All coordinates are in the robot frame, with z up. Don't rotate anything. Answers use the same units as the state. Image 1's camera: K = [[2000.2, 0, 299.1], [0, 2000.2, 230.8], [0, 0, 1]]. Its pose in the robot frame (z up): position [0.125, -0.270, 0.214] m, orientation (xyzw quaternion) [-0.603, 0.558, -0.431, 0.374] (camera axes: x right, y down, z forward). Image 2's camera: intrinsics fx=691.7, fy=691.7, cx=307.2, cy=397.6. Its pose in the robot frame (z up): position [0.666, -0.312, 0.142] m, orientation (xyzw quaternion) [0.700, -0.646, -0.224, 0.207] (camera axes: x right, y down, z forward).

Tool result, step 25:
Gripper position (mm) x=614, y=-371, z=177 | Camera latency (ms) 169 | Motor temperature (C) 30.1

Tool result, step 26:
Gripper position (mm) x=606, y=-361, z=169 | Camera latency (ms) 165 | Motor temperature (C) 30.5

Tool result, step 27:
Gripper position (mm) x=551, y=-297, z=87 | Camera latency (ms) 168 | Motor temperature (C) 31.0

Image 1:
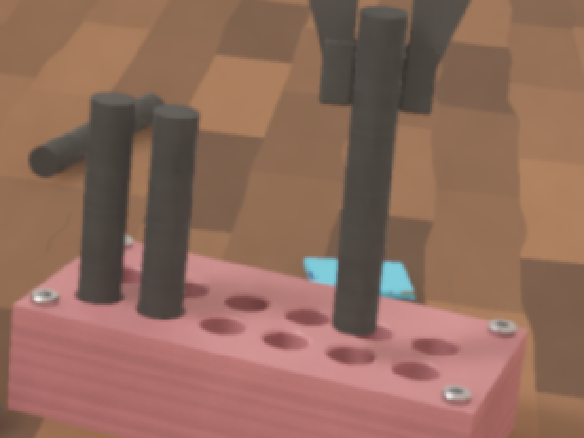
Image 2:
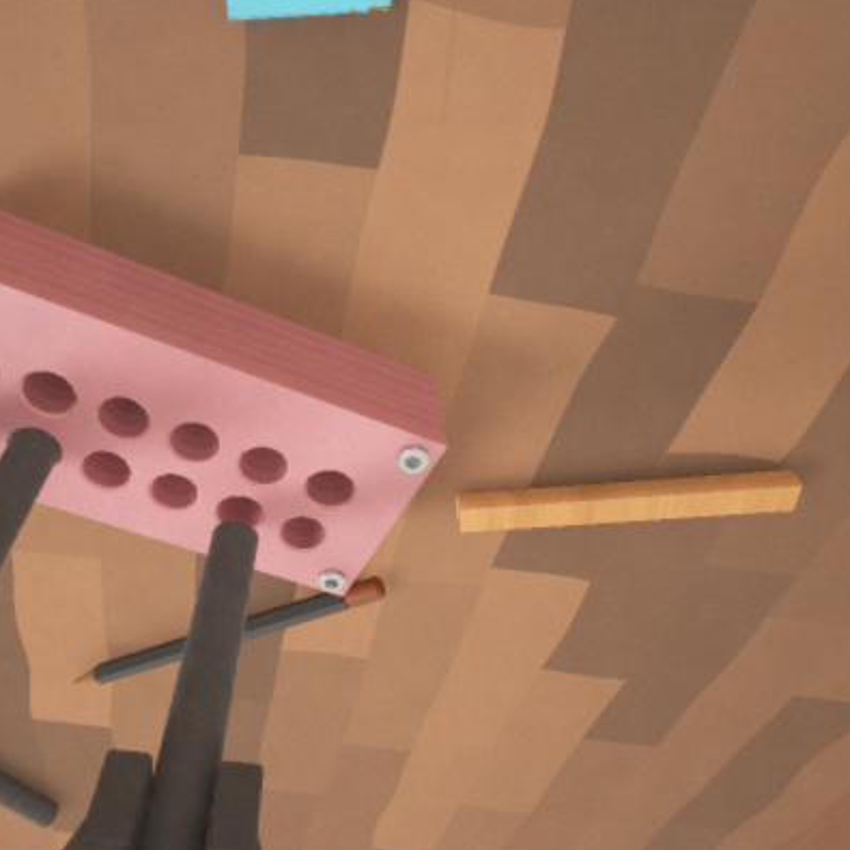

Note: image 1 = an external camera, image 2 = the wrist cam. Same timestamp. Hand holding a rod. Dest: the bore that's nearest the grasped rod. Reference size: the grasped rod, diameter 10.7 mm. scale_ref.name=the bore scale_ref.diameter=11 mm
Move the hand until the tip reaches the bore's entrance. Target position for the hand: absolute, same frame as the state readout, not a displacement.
x=551, y=-297, z=80
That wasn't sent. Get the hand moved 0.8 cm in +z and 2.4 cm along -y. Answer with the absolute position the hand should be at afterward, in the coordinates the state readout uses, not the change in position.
x=551, y=-321, z=95
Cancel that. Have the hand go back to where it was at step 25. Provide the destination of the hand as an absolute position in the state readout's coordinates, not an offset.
x=614, y=-371, z=177
